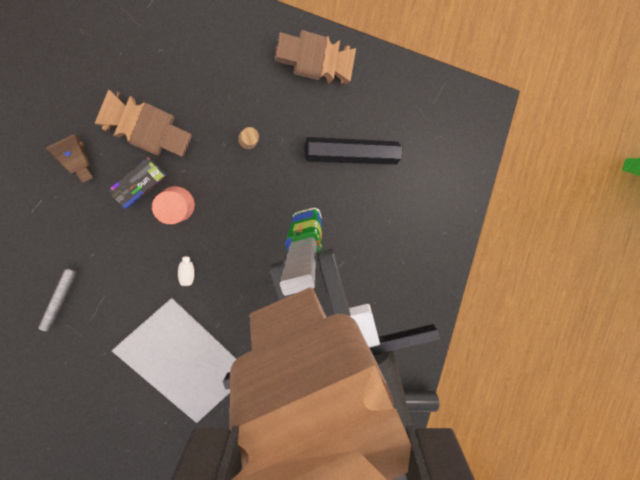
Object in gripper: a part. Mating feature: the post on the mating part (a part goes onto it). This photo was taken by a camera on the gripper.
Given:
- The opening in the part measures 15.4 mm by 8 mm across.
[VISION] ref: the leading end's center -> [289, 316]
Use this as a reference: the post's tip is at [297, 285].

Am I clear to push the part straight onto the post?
No. Swing the part's tail end 13 degrees to the left and 6 degrees toward the viewer, pivoting on its leading end. Turn it 7 degrees clockwise, as seen from its tail end. Shift the part 1 mm to the right and 5 mm away from the viewer. Then guide it straight on.
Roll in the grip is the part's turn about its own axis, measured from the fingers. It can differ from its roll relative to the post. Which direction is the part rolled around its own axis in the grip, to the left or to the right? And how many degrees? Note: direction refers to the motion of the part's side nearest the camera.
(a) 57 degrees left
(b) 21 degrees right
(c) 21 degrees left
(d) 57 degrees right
c
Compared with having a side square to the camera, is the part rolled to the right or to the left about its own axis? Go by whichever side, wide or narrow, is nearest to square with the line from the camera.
left
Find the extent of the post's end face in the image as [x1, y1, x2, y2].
[279, 273, 315, 296]
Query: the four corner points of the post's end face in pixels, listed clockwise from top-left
[279, 281], [311, 273], [315, 288], [283, 296]
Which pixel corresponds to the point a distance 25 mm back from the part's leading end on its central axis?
[300, 368]
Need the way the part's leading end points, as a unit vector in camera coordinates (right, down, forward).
[-0.20, -0.39, 0.90]
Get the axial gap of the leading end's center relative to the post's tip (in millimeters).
39
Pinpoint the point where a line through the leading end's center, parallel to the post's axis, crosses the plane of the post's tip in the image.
[296, 275]
